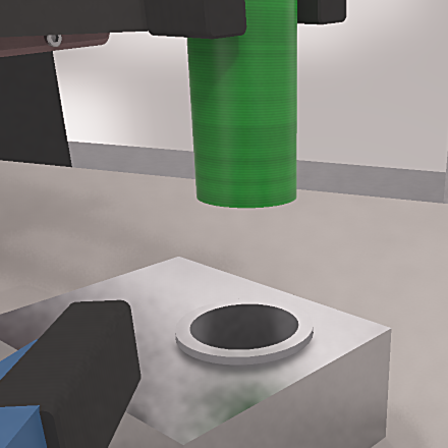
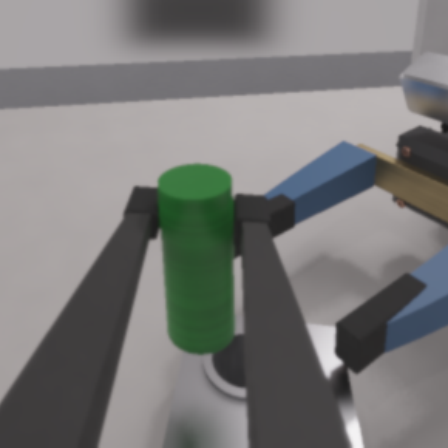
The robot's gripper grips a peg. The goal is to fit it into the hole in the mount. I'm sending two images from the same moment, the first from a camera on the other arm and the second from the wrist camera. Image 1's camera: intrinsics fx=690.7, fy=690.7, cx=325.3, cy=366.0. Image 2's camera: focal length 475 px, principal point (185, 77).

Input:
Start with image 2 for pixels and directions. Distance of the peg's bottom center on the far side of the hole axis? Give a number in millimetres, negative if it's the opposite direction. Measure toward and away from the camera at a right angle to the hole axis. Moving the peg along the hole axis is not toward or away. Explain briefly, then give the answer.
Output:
Image 2: bottom at (201, 326), hole at (244, 359)
Image 1: bottom at (247, 196), hole at (244, 325)
Let g be the gap along the axis, d the offset away from image 2's camera, and s the offset to the right in image 2
s ≈ -14.6 mm
In image 2 it looks 7.7 mm out along the axis: 0.7 g + 0.72 d + 0.04 s = 7.7
In image 1 it looks 28.2 mm out along the axis: 0.91 g - 0.29 d - 0.31 s = 28.2
Solving: g = 22.7 mm, d = -10.5 mm
Final answer: -10.5
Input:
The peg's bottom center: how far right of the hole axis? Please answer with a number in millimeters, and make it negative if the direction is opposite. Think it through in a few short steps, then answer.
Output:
Bottom at (201, 326), hole at (244, 359)
Gap along the axis ≈ 22.8 mm
Pushed straight in, it lands at (200, 383)
Its miss has a component of 43.2 px left
Scale that way ≈ 2.95 px/mm
Offset = 43.2 / 2.95 = 14.6 mm
Final answer: -14.6
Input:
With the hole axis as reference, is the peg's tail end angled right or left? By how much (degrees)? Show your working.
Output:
Bottom at (201, 326)
50 mm back along its center line: (195, 185)
If it were straight, that would be at (201, 185)
The difference has a component of 6.9 px left
At about 3.43 px/mm, that's 6.9 / 3.43 = 2.0 mm
Its tail end leans asin(2.0 / 50) = 2° that way, so its bottom points right
Final answer: 2° left
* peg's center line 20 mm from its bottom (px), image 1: (244, 99)
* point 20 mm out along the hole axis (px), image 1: (239, 233)
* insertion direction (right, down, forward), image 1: [0.00, 0.88, 0.48]
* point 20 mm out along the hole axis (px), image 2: (246, 312)
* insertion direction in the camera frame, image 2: [0.00, 0.96, 0.27]
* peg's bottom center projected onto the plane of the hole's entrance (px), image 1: (251, 292)
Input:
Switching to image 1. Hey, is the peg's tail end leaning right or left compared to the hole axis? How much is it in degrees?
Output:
1° right
